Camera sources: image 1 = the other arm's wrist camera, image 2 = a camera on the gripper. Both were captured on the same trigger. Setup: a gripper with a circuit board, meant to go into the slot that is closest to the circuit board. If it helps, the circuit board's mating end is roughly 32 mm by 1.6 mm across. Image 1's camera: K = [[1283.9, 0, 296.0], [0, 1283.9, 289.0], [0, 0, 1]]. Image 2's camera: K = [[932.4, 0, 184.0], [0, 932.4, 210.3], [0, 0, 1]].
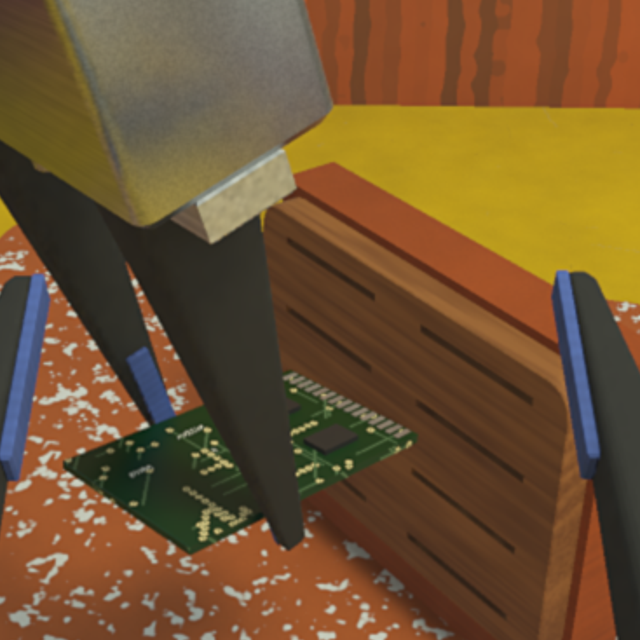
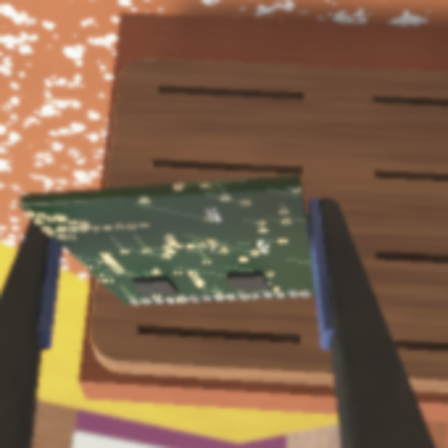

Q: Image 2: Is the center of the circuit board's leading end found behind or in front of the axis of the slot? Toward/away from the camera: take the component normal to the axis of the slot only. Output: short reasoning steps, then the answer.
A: Image 2: leading end at x=220, y=295, slot at x=218, y=334
Image 1: leading end at x=351, y=404, slot at x=474, y=363
Let g be the gap along the axis, d the offset away from image 2's camera, and s the offset to the right in image 2
s ≈ 0.0 mm
In image 2 it looks 6.3 mm out along the axis: 0.3 g + 0.95 d = 6.3
In image 1 it looks 23.4 mm out along the axis: 0.8 g + 0.41 d + 0.44 s = 23.4
Solving: g = 30.8 mm, d = -3.1 mm
=> in front

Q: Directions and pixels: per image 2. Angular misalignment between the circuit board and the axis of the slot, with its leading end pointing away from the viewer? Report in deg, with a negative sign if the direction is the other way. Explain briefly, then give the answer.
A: Leading end at x=220, y=295
50 mm back along its center line: x=161, y=199
If it were straight, that would be at x=228, y=150
The difference has a component of 48.3 px toward the viewer
At about 7.72 px/mm, that's 48.3 / 7.72 = 6.3 mm
Its rear end leans asin(6.3 / 50) = 7° that way, so its leading end points away from the viewer
=> 7

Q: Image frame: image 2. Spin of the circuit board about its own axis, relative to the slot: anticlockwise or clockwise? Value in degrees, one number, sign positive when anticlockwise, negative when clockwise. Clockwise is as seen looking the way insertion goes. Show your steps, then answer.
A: Across its leading end, its midline runs from x=125, y=300 to x=318, y=291
Matched to the slot, that would run from x=126, y=294 to x=318, y=297
So it's rolled about 4° anticlockwise
=> 4
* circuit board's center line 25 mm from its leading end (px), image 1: x=253, y=448
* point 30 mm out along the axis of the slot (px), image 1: x=354, y=416
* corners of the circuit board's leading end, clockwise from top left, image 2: x=125, y=295, x=318, y=286, x=318, y=295, x=125, y=305
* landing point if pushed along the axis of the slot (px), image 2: x=217, y=349
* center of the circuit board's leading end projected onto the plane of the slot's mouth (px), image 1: x=475, y=350
